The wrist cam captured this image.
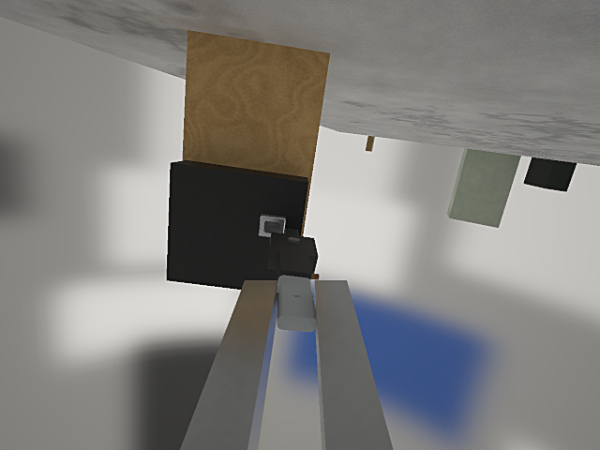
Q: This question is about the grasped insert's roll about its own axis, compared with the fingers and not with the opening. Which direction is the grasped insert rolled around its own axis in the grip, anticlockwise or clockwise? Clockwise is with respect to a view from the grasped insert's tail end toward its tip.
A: clockwise

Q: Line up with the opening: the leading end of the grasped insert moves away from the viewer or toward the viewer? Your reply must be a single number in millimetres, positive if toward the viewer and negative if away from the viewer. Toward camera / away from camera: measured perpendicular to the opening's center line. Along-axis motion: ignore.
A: +0.5

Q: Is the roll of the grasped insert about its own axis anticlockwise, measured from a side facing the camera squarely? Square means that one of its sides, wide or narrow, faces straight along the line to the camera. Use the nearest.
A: no
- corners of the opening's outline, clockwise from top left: [264, 220], [280, 222], [278, 234], [263, 232]
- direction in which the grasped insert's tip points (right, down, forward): [-0.07, -0.42, 0.90]

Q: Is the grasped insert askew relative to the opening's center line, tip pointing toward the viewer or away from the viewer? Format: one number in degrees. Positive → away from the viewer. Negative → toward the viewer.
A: -9

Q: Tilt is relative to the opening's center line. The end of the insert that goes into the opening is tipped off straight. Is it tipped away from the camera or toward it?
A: toward
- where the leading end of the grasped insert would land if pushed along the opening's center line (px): [290, 232]
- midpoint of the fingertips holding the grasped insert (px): [296, 294]
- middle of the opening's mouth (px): [271, 227]

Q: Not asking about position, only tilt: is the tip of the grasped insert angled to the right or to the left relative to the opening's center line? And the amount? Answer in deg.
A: left, 6 degrees

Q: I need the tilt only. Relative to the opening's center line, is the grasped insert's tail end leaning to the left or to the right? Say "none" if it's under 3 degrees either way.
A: right
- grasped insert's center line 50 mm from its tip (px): [296, 315]
